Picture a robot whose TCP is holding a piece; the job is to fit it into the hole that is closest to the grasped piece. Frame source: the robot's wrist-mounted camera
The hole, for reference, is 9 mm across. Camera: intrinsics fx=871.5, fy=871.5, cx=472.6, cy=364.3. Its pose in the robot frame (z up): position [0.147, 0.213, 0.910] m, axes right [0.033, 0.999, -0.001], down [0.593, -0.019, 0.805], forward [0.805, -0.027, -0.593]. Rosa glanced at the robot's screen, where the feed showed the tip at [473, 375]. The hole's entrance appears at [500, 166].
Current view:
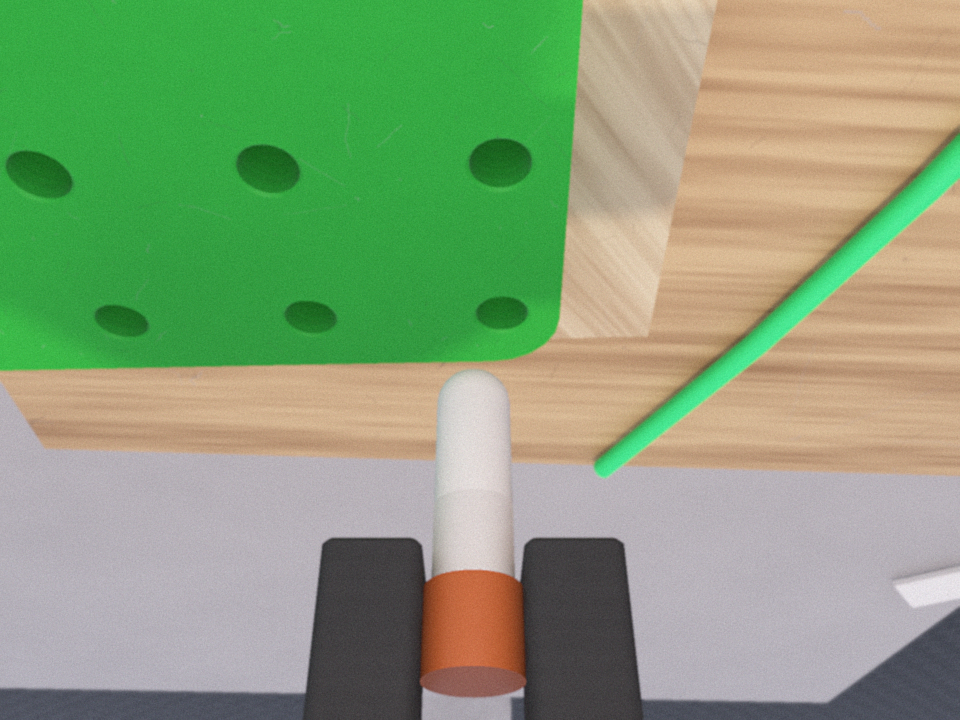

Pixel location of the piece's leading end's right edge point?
[489, 375]
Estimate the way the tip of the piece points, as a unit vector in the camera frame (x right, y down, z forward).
[0.00, -0.81, 0.59]
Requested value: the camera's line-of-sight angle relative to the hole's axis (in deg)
41°
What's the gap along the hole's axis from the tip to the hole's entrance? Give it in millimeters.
35.3 mm
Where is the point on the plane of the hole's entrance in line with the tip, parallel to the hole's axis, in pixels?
[473, 175]
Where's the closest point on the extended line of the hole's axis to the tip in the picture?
[505, 366]
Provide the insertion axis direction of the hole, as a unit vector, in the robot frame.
[0.00, 0.00, -1.00]
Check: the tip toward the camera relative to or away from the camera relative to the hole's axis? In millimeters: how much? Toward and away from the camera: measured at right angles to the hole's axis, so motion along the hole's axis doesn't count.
away, 1.7 mm
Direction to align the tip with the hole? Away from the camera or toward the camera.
toward
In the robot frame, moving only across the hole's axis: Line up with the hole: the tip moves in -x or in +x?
-x
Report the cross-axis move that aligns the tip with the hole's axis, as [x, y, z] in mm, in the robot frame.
[-1.7, 3.9, 0.0]
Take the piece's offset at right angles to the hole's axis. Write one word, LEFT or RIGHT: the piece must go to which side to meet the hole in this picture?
RIGHT
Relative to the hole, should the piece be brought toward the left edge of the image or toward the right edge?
It should be brought toward the right edge.
